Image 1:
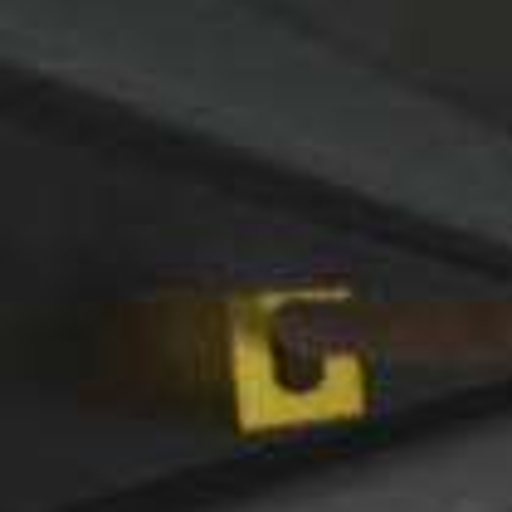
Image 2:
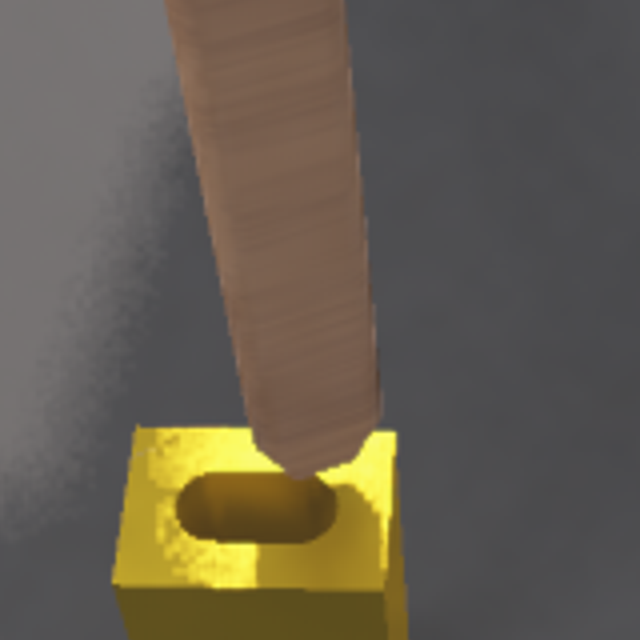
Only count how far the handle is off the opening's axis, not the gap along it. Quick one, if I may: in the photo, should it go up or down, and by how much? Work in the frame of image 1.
Down, 4 mm
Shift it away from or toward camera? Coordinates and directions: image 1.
Away
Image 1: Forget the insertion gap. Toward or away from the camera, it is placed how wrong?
Too much toward the camera
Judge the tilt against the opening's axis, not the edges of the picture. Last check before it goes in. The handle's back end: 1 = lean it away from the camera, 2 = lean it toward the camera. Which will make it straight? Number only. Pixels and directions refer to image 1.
2
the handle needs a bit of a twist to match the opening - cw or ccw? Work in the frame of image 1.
cw
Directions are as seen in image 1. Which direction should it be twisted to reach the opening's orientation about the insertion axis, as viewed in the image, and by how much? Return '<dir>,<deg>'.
clockwise,23
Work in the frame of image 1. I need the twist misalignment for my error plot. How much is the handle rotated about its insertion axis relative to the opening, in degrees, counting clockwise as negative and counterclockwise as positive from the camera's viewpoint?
23°
